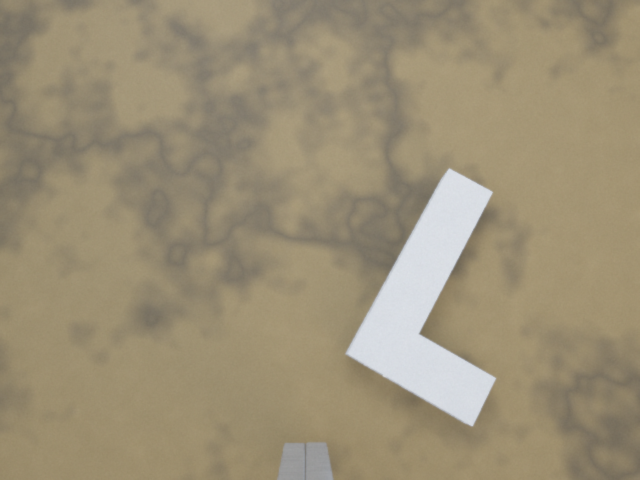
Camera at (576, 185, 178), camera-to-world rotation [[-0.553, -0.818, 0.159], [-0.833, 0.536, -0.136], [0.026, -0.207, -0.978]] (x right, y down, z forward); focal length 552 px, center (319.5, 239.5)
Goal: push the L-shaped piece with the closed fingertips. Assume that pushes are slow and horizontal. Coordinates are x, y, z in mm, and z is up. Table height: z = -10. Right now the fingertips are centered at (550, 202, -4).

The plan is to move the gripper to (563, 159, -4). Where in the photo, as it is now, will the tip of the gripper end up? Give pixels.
(393, 345)

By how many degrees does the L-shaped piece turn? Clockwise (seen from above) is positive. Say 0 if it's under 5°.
0
